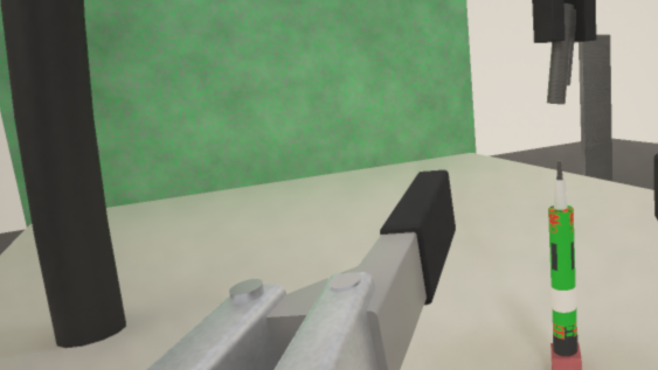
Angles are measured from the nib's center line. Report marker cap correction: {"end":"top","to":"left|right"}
{"end":"top","to":"left"}

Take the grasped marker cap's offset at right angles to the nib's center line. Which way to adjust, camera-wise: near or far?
Near.

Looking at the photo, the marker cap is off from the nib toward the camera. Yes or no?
No
